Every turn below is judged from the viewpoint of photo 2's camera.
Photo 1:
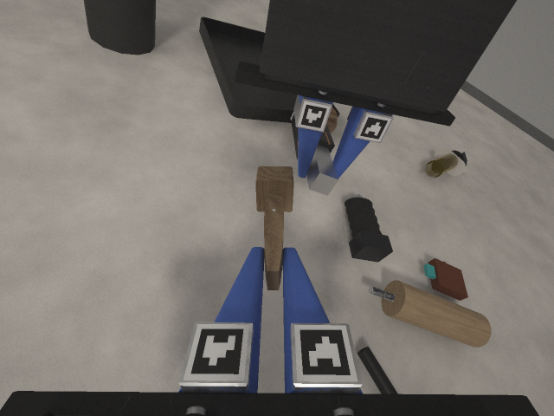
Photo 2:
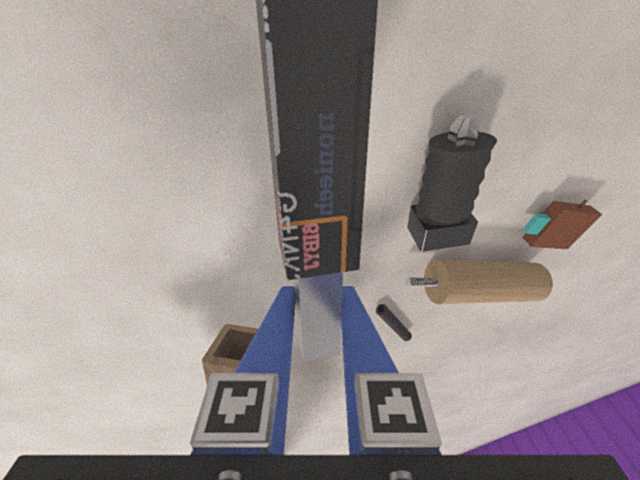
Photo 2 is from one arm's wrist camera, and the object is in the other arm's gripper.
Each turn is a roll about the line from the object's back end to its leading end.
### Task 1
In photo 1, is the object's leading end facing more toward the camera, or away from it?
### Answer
Away
